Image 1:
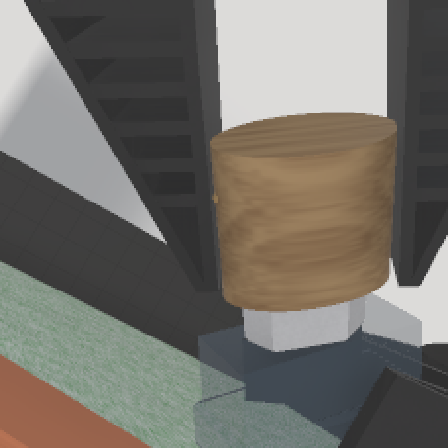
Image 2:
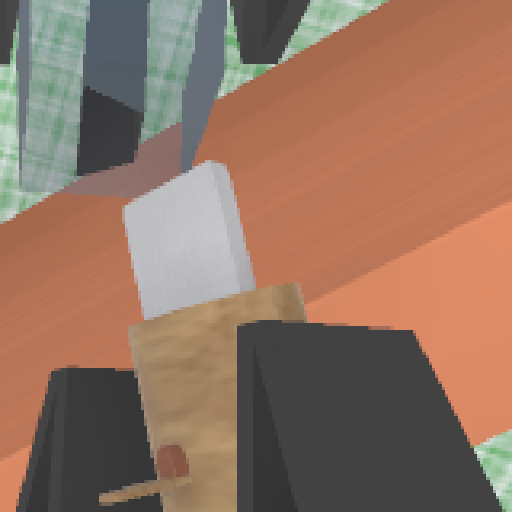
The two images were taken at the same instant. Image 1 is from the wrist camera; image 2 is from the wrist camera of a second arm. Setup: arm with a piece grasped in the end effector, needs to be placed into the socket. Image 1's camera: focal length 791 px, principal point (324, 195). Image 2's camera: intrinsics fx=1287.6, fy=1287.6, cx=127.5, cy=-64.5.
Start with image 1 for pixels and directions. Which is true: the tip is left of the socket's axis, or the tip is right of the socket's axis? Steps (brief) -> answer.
Tip at (308, 339), socket at (312, 328)
Gap along the axis ≈ 2.3 mm
Pushed straight in, it lands at (308, 350)
Its miss has a component of 4.2 px left
Scale that way ≈ 5.45 px/mm
Offset = 4.2 / 5.45 = 0.8 mm
Answer: left
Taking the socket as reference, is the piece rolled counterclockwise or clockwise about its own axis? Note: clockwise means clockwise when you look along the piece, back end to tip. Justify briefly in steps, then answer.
Across its tip, its midline runs from (252, 347) to (362, 330)
Matched to the socket, that would run from (258, 359) to (354, 319)
So it's rolled about 19° clockwise
Answer: clockwise
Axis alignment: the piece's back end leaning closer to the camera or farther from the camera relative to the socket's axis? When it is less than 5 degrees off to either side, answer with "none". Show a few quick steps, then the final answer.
If it were straight, the piece would be seen about 64° from end-on
It's seen about 47° from end-on
Its back end leans 64 - 47 = 17° closer to the camera, so its tip points farther from the camera
Answer: closer
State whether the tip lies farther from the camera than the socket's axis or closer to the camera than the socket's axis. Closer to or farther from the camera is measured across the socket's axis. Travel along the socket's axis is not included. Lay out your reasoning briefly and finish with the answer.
Image 1: tip at (308, 339), socket at (312, 328)
Image 2: tip at (180, 182), socket at (109, 137)
Let g be the gap along the axis, d the offset away from image 1's camera, and s the offset to the right in image 1
s ≈ -0.8 mm
In image 1 it looks -1.8 mm out along the axis: 0.91 g + 0.42 d = -1.8
In image 2 it looks 7.5 mm across the axis (right is positive): -0.85 d + 0.53 s = 7.5
Solving: g = 2.3 mm, d = -9.3 mm
Answer: closer
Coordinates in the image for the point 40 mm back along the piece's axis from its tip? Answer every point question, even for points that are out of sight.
(306, 140)
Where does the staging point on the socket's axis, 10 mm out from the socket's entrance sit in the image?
(311, 279)
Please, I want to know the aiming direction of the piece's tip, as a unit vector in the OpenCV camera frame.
[0.00, 0.84, 0.54]
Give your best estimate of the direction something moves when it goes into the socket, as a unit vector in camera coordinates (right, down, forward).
[0.02, 0.96, 0.27]
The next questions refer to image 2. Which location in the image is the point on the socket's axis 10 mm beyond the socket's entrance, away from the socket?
(103, 237)
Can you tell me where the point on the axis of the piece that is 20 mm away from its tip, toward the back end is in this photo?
(225, 385)
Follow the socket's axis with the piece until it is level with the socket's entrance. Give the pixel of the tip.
(180, 160)
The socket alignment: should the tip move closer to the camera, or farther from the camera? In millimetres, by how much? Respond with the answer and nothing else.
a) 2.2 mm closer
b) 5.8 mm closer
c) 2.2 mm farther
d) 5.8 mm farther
b
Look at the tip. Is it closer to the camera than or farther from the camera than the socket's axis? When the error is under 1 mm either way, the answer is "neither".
farther
